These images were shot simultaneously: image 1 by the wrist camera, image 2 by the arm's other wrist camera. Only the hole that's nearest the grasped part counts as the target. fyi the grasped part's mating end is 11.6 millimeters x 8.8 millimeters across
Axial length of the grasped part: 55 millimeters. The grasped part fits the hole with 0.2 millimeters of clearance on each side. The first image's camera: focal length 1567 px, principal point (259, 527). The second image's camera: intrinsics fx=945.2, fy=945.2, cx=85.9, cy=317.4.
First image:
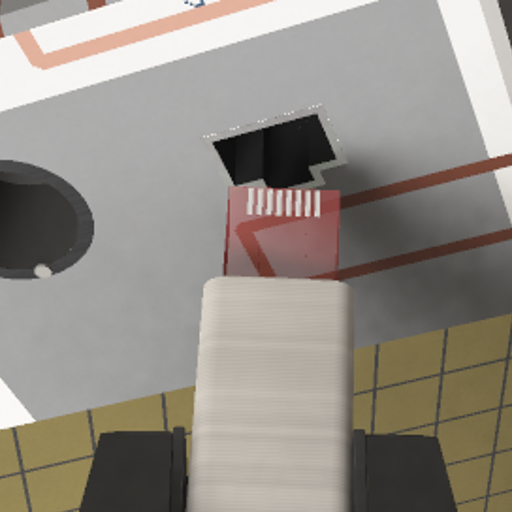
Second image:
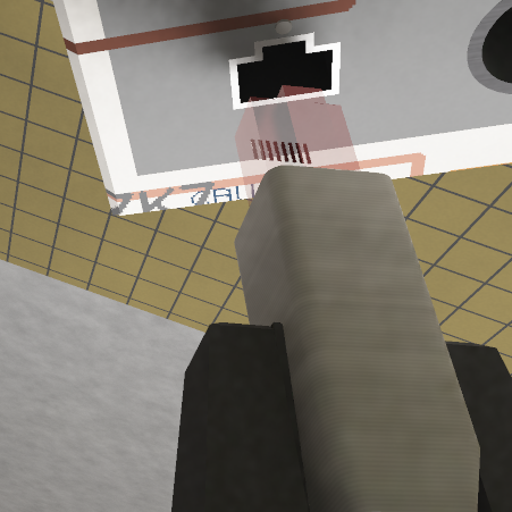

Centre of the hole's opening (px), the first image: (274, 150)
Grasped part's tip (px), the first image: (284, 208)
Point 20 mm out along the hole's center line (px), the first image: (274, 289)
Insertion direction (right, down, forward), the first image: [0.01, -0.84, 0.55]
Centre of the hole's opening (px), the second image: (284, 76)
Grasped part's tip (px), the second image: (286, 119)
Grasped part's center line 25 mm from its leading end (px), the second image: (326, 278)
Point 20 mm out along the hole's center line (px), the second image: (305, 195)
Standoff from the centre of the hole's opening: 8.2 mm
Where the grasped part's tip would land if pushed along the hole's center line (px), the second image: (278, 73)
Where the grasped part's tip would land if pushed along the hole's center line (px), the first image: (284, 153)
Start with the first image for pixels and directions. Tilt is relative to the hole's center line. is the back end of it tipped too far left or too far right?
left
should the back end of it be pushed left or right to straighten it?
right
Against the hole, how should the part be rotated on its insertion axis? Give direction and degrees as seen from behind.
Anticlockwise 20.9°
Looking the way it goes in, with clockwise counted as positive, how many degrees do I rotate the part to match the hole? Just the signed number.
-20.9
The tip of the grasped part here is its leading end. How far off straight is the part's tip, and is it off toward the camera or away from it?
2.8°, toward the camera
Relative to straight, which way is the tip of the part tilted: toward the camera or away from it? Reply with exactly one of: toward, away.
toward
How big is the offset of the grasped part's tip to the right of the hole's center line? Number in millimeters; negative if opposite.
1.0
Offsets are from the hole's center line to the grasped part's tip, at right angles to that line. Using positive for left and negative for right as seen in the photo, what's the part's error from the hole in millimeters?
-1.0 mm
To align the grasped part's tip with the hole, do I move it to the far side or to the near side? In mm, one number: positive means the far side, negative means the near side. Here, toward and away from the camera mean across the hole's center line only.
-0.4
